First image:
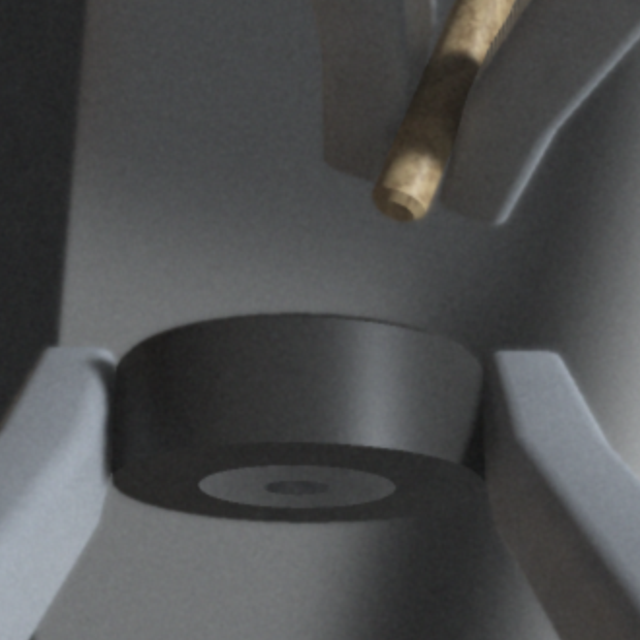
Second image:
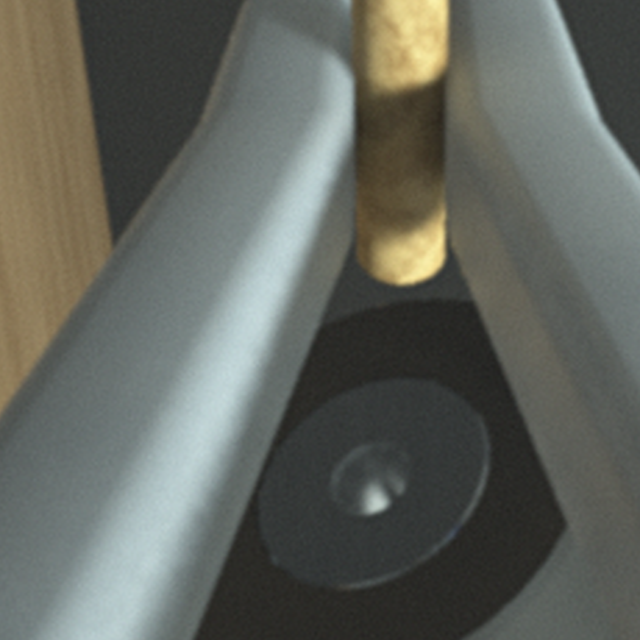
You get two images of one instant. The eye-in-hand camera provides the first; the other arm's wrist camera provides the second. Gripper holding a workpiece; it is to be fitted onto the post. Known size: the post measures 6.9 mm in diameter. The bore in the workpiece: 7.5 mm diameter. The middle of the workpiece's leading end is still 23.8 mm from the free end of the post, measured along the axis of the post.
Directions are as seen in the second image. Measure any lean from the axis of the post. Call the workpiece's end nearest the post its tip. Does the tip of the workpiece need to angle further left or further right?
Further right
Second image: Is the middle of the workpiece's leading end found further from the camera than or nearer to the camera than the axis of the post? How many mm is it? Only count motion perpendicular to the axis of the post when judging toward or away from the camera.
2.3 mm nearer
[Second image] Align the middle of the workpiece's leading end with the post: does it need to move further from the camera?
Yes
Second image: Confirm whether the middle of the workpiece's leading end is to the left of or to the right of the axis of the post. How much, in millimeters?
2.8 mm left
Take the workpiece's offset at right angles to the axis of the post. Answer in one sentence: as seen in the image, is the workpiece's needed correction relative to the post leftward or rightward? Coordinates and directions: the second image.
Its needed correction is rightward.
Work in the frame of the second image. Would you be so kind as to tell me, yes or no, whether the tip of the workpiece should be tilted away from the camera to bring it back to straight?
Yes
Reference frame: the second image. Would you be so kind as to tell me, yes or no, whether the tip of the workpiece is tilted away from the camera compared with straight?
No
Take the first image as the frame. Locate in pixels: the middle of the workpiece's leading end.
(298, 371)
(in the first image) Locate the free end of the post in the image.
(395, 211)
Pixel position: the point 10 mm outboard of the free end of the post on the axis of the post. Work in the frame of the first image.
(364, 283)
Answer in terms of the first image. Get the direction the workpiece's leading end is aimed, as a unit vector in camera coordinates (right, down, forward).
[0.02, -0.97, 0.23]
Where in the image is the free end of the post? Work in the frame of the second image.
(400, 262)
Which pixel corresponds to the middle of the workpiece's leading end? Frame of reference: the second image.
(370, 477)
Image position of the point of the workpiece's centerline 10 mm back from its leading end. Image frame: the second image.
(412, 542)
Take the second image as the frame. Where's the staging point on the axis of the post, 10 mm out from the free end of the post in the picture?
(401, 348)
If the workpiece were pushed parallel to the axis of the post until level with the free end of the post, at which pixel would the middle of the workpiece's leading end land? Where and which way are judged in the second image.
(365, 282)
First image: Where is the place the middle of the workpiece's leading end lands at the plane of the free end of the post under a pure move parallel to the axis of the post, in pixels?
(374, 194)
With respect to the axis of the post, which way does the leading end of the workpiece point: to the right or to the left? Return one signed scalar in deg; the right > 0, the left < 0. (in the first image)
-22
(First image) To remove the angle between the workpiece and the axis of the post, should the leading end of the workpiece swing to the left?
No
